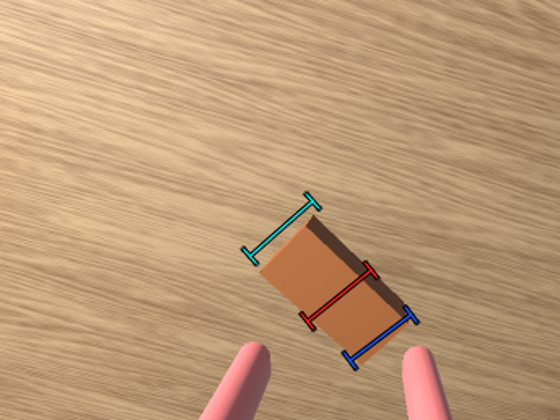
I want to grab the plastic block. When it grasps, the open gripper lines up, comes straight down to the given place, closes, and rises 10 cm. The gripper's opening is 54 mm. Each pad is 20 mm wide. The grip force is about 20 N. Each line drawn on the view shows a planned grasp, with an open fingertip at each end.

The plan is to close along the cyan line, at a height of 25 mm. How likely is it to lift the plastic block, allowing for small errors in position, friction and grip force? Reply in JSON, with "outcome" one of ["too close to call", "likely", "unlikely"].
{"outcome": "unlikely"}
